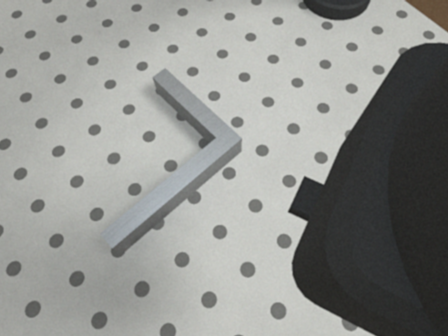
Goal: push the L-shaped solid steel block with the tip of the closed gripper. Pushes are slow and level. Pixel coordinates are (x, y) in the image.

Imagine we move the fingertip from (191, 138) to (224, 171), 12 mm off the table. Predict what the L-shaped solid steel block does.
It slides, and turns clockwise by about 20° (seen from above).
